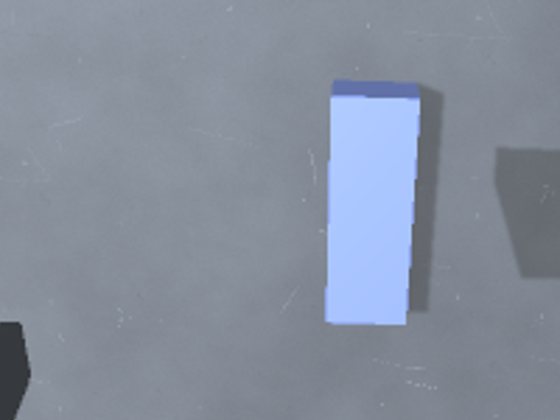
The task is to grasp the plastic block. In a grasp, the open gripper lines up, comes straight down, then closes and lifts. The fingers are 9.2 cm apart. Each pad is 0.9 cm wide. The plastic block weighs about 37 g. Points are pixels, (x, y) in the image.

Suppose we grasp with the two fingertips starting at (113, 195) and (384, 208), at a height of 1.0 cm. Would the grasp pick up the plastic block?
No
